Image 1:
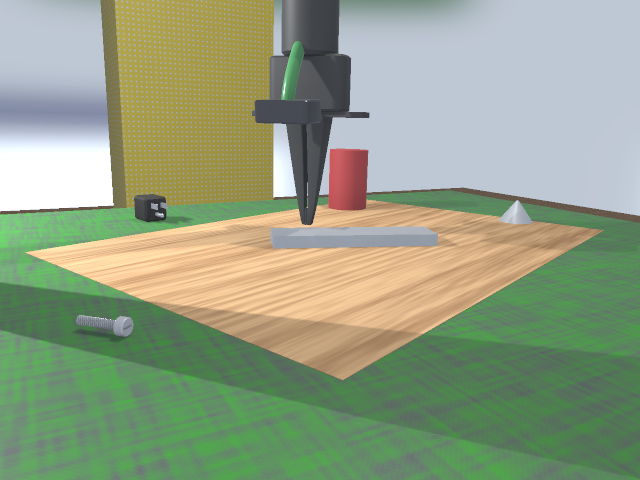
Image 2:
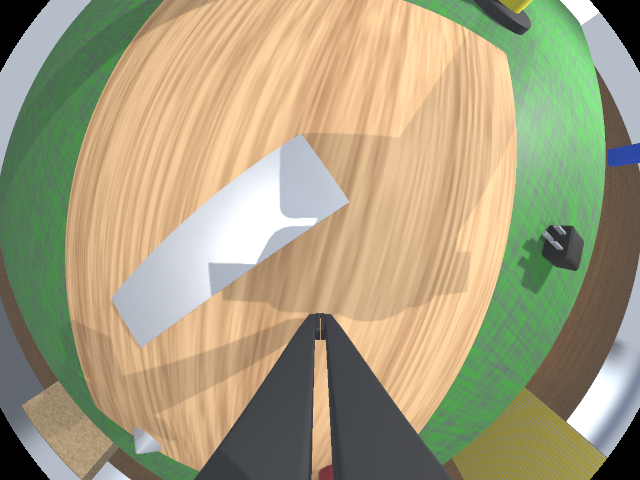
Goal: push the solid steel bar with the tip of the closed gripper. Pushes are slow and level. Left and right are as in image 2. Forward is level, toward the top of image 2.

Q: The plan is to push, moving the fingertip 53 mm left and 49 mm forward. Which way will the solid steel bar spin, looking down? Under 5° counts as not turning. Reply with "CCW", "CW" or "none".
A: CCW
